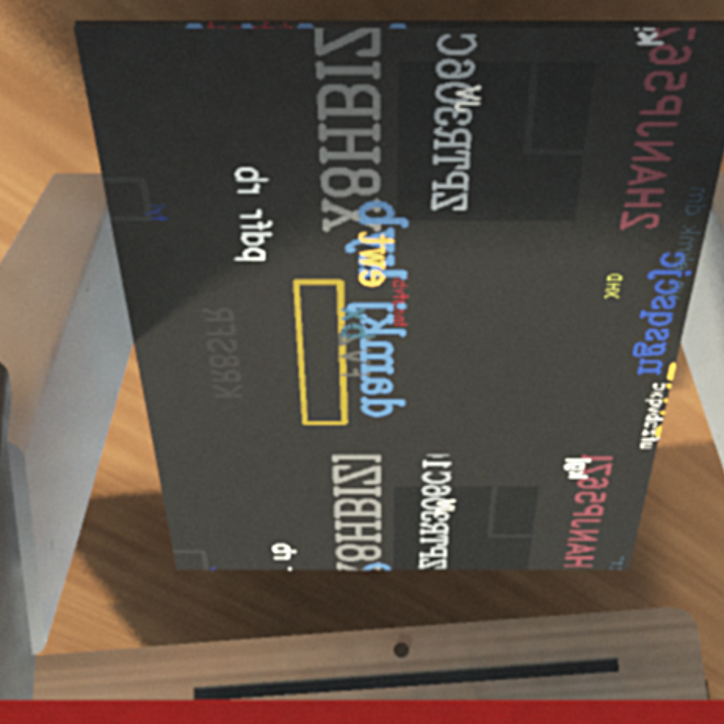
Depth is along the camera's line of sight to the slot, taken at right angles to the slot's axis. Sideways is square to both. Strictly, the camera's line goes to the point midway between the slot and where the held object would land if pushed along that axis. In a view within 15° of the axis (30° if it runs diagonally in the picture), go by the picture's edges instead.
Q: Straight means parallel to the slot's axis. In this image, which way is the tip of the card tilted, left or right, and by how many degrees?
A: Left, 12 degrees
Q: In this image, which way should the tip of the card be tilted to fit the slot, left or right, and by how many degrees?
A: Right, 12 degrees
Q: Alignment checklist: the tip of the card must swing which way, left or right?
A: right
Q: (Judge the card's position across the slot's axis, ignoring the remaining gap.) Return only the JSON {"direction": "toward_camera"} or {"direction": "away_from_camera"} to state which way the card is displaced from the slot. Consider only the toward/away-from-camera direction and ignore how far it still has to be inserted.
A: {"direction": "away_from_camera"}
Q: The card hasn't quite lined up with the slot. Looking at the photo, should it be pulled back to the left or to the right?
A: It should be pulled back to the left.
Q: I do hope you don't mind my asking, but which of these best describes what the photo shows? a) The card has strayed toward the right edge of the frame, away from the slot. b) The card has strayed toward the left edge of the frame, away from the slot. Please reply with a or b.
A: a
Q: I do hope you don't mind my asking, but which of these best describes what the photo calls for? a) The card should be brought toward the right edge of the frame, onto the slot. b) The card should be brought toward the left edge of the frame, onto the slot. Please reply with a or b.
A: b
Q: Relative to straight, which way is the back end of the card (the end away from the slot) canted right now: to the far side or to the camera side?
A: Far side
